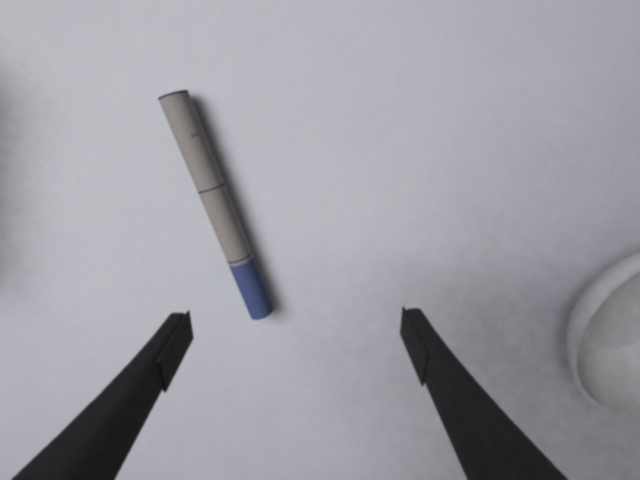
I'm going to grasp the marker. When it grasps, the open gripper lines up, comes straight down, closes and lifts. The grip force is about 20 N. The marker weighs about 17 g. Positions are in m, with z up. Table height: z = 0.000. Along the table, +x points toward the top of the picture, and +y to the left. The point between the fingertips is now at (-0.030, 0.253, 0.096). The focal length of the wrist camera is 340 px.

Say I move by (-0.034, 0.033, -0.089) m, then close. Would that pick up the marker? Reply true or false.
true

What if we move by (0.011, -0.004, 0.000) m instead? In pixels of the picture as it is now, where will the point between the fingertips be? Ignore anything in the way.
(308, 297)

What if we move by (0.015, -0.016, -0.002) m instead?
(340, 284)

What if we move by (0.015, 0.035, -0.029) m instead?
(218, 256)
